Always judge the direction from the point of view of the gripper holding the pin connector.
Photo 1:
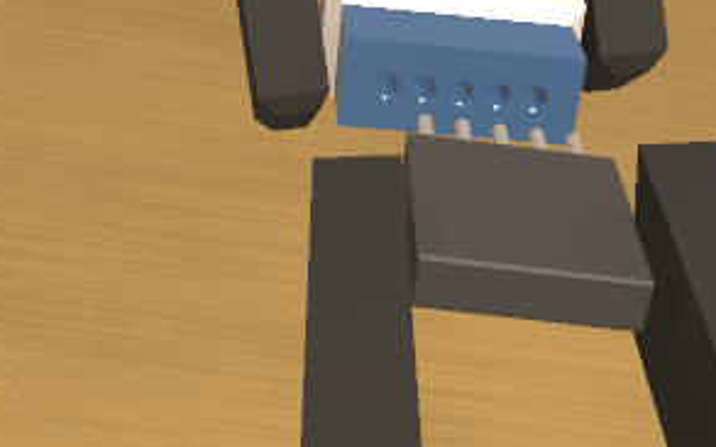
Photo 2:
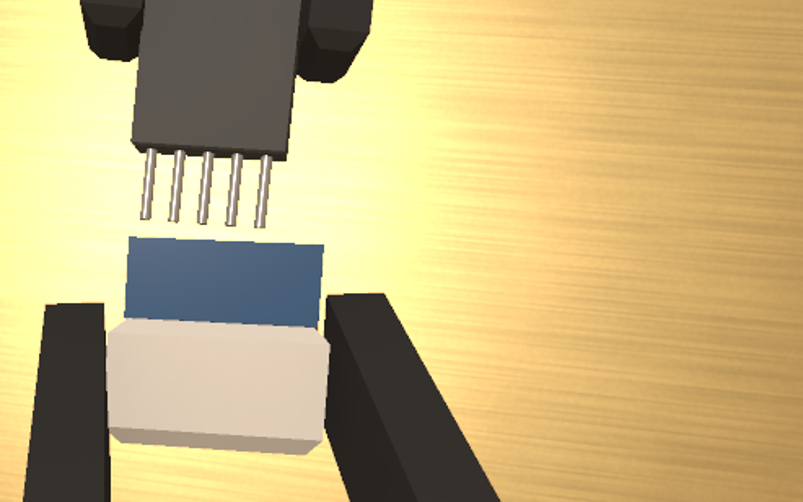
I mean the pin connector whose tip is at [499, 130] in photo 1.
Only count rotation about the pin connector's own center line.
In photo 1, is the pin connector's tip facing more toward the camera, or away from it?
Away

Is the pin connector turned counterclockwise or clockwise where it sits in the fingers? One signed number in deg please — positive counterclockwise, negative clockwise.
-10.2

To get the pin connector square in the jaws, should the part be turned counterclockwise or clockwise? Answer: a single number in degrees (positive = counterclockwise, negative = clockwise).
10.2
